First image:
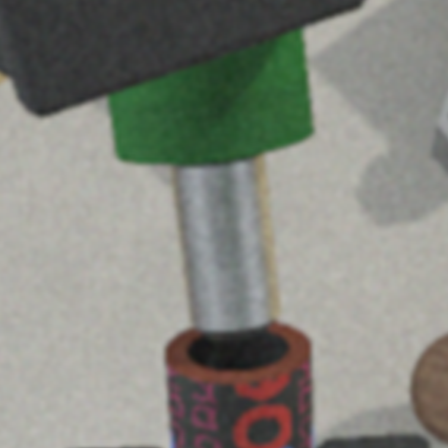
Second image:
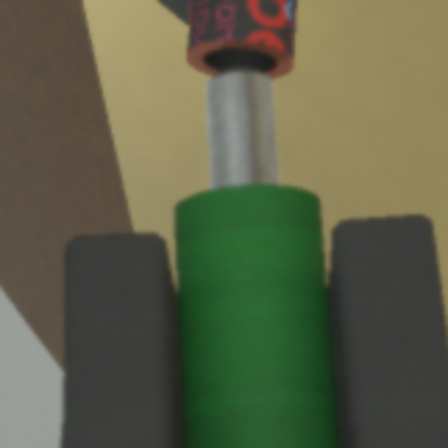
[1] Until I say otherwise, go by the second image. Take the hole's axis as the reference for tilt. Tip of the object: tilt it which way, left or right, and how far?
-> 7° to the right

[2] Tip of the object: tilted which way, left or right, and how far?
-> 7° to the left

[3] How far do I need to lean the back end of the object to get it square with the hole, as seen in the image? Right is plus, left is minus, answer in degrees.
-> -7°

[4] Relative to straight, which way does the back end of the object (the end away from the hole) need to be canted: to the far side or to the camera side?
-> Far side

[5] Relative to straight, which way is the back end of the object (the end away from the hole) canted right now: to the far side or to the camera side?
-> Camera side

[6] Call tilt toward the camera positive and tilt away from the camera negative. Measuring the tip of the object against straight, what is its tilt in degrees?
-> -3°
